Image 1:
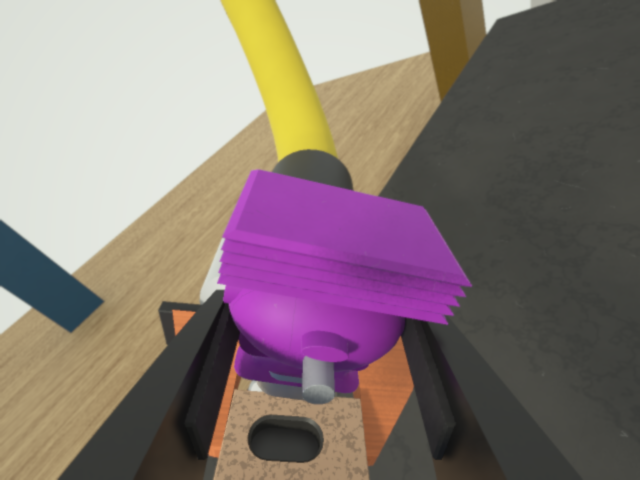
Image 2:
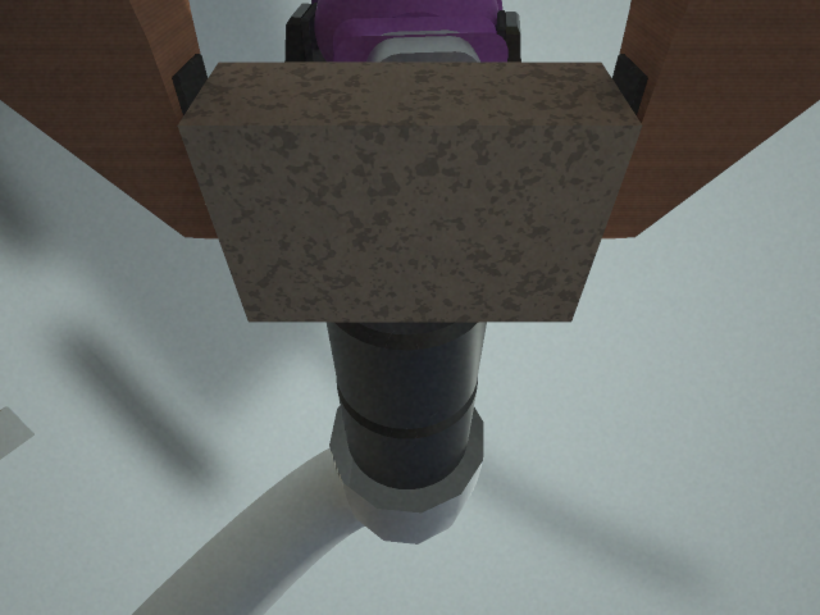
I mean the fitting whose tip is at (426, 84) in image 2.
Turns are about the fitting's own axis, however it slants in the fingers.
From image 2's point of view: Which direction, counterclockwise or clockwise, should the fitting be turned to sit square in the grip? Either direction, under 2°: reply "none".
none
